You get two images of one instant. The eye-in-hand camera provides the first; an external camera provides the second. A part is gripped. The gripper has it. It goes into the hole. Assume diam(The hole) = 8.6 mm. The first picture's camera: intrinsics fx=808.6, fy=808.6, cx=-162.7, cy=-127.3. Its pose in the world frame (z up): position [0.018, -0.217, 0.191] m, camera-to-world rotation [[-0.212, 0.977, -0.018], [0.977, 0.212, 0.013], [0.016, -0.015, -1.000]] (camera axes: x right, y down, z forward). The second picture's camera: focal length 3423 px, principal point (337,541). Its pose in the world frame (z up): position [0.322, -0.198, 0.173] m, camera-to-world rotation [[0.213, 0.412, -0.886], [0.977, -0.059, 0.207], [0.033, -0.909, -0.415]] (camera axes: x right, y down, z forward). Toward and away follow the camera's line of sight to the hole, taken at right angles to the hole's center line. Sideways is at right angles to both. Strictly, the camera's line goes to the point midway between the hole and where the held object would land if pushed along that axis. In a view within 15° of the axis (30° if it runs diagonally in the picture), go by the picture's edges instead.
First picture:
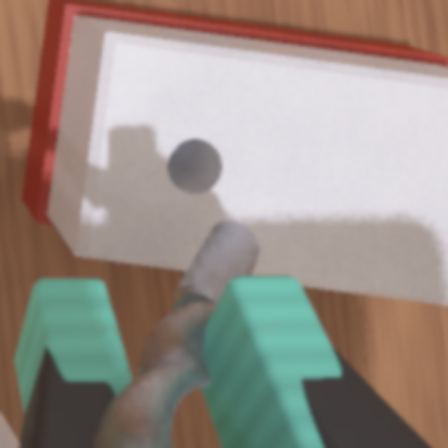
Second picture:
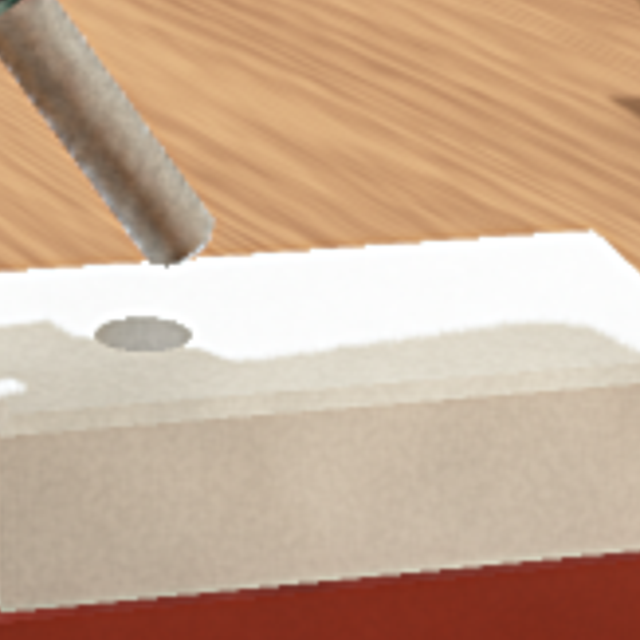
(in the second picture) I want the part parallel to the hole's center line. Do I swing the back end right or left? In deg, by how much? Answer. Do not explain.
Right, 33°
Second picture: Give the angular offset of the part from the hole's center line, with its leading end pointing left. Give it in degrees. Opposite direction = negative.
-33
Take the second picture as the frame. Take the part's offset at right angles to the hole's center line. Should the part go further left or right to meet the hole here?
left
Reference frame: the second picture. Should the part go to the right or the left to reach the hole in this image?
The left
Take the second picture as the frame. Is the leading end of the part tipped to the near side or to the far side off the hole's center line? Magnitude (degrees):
Far side, 10°
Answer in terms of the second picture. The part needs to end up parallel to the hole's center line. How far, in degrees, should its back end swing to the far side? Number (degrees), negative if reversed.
10
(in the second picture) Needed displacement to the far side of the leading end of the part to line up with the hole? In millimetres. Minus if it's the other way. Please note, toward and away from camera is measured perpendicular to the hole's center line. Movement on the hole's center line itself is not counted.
6.4
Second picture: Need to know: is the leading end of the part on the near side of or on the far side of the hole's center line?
Near side
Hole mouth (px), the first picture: (195,166)
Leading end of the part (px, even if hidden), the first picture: (234,243)
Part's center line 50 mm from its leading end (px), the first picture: (154,410)
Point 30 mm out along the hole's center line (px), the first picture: (311,255)
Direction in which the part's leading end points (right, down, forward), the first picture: [0.55, 0.08, 0.83]
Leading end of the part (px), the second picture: (185,246)
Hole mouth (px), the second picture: (143,333)
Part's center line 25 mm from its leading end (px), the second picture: (17,15)
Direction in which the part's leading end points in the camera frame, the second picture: [0.51, 0.69, 0.51]
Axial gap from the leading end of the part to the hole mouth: 10.3 mm
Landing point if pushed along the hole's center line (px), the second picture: (183,361)
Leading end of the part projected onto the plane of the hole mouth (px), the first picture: (200,213)
